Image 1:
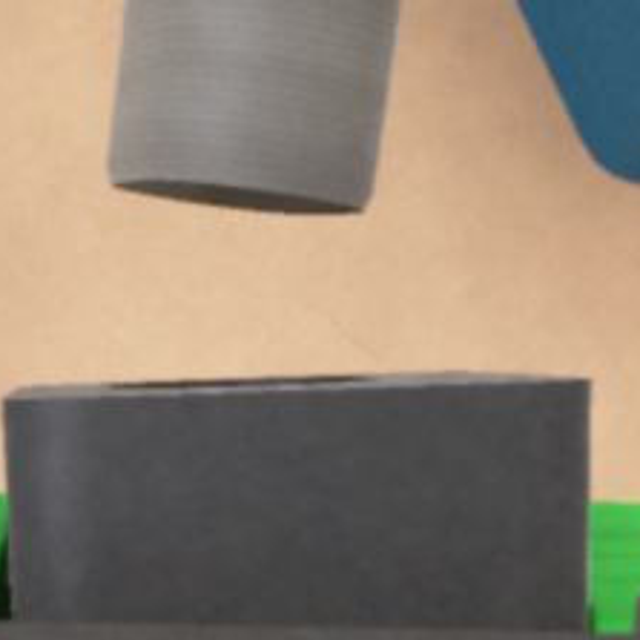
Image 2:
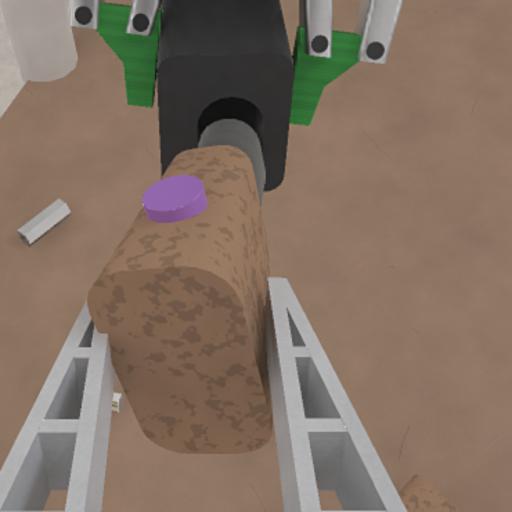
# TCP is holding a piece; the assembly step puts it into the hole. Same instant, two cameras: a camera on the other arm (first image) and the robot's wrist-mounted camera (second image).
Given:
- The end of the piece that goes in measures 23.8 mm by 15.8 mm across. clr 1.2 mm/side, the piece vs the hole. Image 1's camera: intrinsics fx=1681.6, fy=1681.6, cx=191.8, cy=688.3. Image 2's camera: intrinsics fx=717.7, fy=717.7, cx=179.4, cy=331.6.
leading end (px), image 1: (232,198)
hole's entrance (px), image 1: (238,382)
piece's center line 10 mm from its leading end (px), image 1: (253,44)
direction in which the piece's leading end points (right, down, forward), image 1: [-0.13, 0.97, 0.22]
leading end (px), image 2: (233,158)
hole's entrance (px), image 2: (230,140)
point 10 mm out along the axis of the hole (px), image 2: (231,161)
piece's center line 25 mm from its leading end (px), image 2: (220,214)
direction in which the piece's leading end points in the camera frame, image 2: [0.17, -0.70, 0.70]
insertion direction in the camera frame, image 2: [0.01, -0.73, 0.69]
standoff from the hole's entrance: 12.4 mm
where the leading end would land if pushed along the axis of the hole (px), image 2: (231,133)
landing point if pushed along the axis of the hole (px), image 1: (237,383)

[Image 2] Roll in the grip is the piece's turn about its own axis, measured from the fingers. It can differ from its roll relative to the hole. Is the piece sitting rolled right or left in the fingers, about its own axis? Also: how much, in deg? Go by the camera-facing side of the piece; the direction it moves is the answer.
13.5° left

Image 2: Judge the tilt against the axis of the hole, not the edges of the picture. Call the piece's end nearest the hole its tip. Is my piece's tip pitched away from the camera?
Yes.

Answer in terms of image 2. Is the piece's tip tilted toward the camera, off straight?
No.

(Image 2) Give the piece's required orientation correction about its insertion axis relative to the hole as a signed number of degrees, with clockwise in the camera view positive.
13.2°

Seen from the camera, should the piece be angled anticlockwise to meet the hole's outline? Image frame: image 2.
No

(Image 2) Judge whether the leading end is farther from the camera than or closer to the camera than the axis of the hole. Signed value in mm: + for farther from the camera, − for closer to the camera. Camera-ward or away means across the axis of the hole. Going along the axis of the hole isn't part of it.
-2.4

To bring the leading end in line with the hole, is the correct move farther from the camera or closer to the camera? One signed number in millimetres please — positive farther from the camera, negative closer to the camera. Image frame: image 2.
2.4

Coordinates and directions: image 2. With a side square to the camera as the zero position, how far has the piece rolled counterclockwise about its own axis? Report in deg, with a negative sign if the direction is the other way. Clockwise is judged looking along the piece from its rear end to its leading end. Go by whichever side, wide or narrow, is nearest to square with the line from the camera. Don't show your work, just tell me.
22.3

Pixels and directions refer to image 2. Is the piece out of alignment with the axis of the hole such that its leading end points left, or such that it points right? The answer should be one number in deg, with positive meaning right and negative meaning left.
9.1

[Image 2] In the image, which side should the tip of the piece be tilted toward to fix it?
Left
